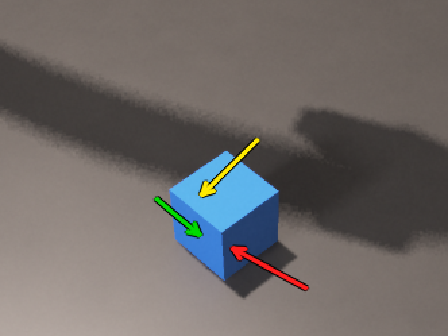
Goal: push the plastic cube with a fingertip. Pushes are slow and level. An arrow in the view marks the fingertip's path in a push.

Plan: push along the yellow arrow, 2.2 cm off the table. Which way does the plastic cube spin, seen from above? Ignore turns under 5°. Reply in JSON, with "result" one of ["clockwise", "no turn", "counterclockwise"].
{"result": "counterclockwise"}
